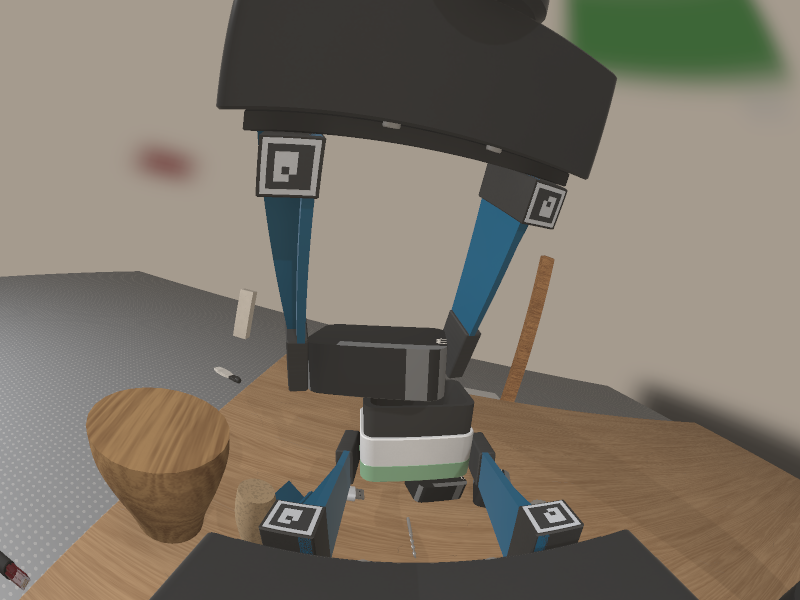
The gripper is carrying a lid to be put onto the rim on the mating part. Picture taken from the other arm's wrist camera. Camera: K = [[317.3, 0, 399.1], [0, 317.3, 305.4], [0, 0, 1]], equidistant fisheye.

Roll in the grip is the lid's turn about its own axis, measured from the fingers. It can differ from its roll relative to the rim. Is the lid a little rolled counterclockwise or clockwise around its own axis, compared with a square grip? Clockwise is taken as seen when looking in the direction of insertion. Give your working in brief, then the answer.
Across its leading end, its midline runs from (318, 375) to (443, 383)
Square in the fingers, that would run from (314, 386) to (436, 373)
So it's rolled about 26° clockwise
Answer: Clockwise
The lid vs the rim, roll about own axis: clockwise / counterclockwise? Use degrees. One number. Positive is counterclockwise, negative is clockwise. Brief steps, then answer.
Across its leading end, its midline runs from (318, 375) to (443, 383)
Matched to the rim, that would run from (315, 380) to (441, 378)
So it's rolled about 12° clockwise
Answer: -12
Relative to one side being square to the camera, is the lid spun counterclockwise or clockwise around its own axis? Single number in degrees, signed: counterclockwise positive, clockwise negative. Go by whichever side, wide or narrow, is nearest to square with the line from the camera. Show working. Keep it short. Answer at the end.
Across its leading end, its midline runs from (318, 375) to (443, 383)
Square to the camera, that would run from (315, 379) to (442, 380)
So it's rolled about 9° clockwise
Answer: -9
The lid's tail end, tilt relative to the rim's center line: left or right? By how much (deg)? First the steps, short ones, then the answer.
Leading end at (378, 380)
20 mm back along its center line: (379, 340)
If it were straight, that would be at (380, 340)
The difference has a component of 1.1 px left
At about 2.17 px/mm, that's 1.1 / 2.17 = 0.5 mm
Its tail end leans asin(0.5 / 20) = 1° that way, so its leading end points right
Answer: Left, 1°
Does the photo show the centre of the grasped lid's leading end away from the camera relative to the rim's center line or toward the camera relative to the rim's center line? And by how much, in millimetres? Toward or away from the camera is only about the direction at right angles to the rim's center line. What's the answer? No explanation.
Toward, 17.1 mm
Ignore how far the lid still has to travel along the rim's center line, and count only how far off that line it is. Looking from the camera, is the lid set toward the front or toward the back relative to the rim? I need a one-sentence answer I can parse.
It is set toward the front.
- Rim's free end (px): (416, 392)
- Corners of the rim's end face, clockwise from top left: (363, 379), (457, 379), (477, 404), (363, 407)
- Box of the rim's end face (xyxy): [363, 379, 477, 407]
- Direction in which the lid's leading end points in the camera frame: [-0.02, 0.99, 0.14]
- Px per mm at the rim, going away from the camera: 0.7
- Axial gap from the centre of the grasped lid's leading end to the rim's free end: 12.7 mm
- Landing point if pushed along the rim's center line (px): (378, 404)
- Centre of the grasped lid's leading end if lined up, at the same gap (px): (417, 370)
